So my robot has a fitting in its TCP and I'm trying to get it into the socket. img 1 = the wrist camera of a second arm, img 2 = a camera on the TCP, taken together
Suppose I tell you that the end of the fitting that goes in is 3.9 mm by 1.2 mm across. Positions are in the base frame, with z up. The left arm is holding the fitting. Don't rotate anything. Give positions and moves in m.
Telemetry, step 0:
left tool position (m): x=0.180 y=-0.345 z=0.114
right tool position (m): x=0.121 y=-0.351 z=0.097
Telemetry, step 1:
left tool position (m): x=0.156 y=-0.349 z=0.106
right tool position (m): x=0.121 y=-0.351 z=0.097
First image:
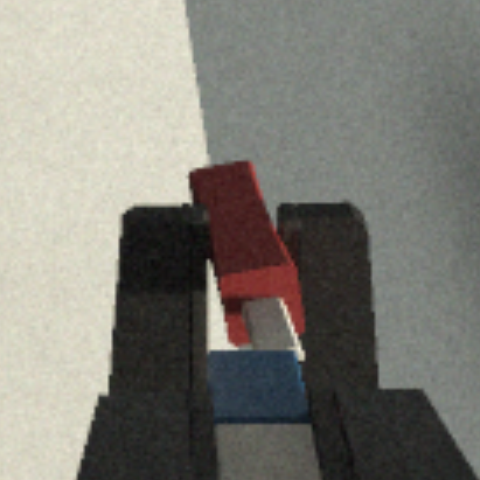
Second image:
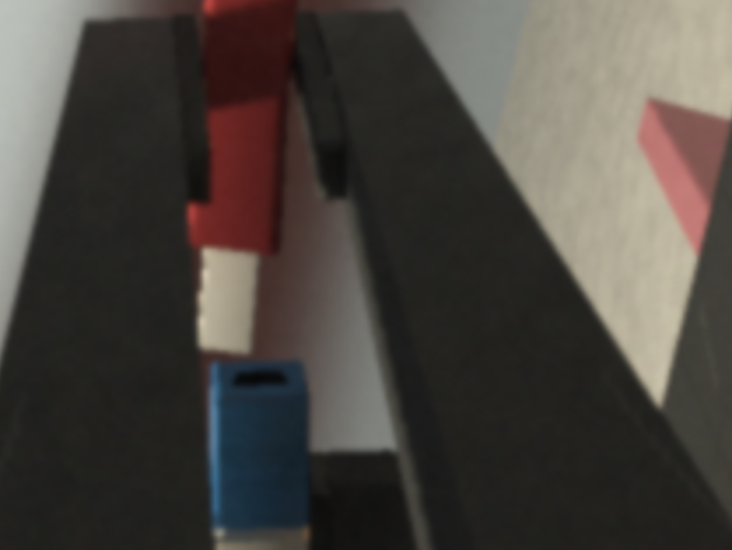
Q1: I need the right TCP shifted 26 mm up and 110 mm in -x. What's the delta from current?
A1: x=-0.110 y=0.000 z=0.026
